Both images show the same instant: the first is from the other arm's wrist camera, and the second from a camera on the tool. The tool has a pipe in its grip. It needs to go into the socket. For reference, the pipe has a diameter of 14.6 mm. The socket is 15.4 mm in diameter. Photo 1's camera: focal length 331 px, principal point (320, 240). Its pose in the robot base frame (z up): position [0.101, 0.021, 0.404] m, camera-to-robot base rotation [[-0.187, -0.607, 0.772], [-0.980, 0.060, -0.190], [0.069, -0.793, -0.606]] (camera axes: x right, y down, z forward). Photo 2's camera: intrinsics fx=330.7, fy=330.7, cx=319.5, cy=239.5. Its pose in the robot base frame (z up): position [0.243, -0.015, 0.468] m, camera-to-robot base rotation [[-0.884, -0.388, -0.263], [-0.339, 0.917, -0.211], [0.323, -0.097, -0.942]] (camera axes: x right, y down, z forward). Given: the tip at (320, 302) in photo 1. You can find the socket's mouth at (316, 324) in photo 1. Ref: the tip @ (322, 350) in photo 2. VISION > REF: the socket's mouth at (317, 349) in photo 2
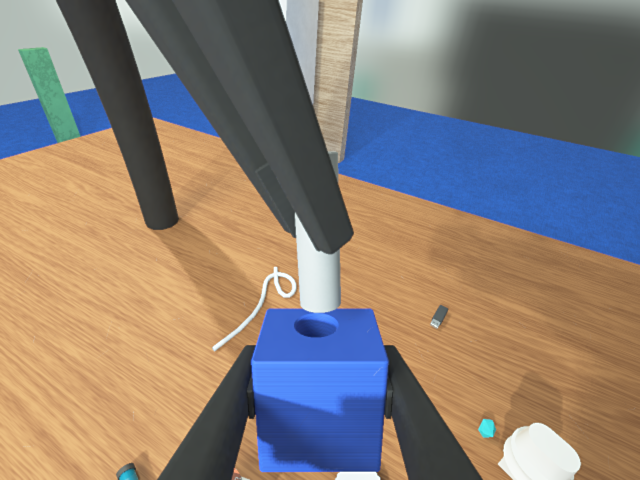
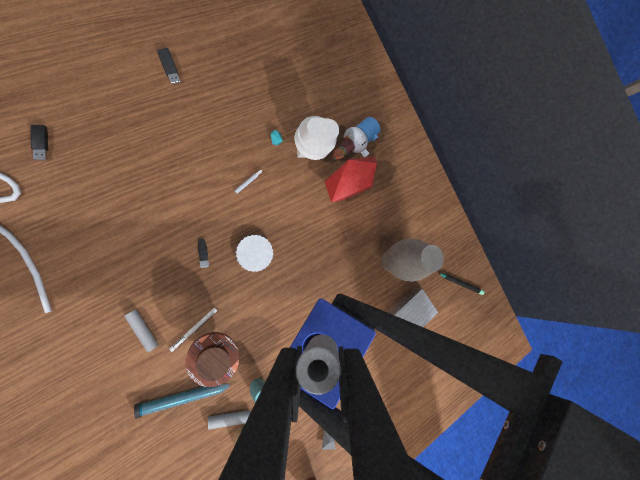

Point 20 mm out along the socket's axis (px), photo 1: (316, 275)
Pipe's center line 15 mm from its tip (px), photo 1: (319, 263)
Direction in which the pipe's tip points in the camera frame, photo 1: [0.04, 0.96, 0.29]
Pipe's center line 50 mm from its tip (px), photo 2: (318, 369)
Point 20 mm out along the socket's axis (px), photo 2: (317, 353)
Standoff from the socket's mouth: 1.0 cm
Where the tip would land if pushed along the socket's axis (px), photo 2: (322, 348)
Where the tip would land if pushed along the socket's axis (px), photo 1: (320, 327)

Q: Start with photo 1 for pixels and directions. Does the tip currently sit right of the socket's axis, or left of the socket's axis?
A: Right

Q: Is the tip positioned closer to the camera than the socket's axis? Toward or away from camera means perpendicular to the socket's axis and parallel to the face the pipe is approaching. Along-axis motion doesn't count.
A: Yes

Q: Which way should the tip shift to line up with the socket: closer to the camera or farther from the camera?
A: Farther

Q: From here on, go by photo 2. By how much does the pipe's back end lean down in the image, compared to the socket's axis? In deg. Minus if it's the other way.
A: +1
